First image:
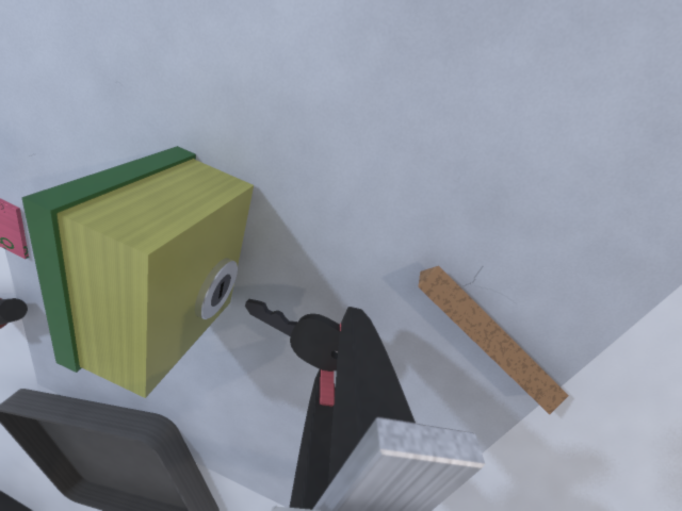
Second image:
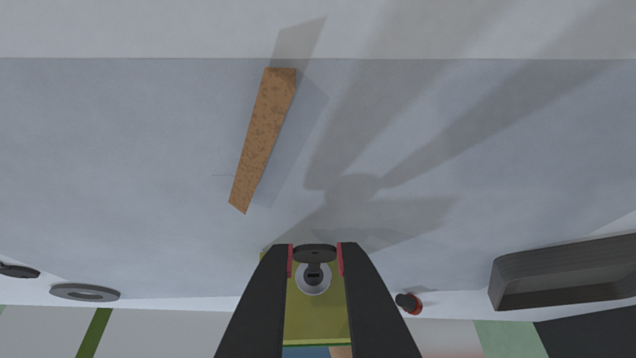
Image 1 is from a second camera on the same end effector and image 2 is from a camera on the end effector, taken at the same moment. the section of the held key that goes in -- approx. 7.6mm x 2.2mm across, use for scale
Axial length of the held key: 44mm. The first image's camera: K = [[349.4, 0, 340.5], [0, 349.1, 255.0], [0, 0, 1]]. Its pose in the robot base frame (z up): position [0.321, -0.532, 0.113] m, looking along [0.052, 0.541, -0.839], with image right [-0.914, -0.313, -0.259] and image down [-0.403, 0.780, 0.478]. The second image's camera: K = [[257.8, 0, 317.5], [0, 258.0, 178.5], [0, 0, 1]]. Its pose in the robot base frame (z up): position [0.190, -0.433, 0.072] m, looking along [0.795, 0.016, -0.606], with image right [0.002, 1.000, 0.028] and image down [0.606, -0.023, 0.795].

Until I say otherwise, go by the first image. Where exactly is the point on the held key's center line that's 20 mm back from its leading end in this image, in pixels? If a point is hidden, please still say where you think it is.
[292, 327]
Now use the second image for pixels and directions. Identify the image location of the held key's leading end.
[313, 270]
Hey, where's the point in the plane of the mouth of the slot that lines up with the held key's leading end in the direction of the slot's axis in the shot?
[313, 275]
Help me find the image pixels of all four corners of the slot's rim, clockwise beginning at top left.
[307, 273], [319, 273], [319, 277], [307, 277]
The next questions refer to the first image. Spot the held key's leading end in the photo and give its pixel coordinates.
[246, 302]
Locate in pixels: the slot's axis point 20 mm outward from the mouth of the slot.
[268, 311]
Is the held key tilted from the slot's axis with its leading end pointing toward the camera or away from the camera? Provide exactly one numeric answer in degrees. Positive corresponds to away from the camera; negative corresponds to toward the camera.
1
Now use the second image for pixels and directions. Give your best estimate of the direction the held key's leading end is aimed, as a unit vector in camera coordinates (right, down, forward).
[-0.04, 0.56, 0.83]
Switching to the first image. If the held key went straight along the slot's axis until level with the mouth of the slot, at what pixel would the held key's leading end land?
[220, 290]
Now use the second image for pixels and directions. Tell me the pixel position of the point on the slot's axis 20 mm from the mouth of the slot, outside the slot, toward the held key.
[312, 265]
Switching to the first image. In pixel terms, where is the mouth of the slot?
[221, 290]
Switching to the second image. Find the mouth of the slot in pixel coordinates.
[313, 275]
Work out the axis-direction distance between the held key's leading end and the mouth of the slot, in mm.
11.0 mm
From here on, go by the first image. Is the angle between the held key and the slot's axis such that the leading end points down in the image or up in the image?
Up
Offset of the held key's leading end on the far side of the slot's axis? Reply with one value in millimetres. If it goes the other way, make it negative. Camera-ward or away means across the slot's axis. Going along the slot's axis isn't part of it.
-0.1
